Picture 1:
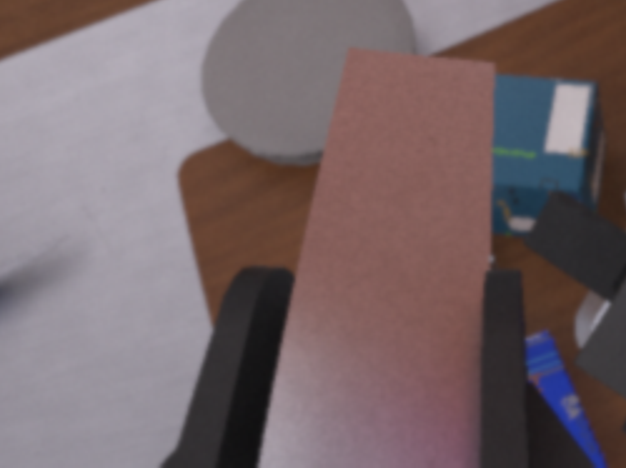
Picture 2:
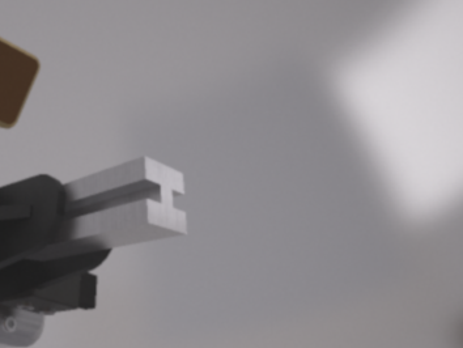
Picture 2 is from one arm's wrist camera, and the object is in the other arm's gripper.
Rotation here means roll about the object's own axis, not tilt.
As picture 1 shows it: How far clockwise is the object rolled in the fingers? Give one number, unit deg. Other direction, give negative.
+9

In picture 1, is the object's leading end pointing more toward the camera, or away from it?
away

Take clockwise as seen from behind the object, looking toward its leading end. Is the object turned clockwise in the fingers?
yes

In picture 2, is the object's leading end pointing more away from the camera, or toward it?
toward

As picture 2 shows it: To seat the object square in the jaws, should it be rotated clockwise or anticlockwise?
clockwise

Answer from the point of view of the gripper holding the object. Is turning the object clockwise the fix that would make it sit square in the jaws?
no
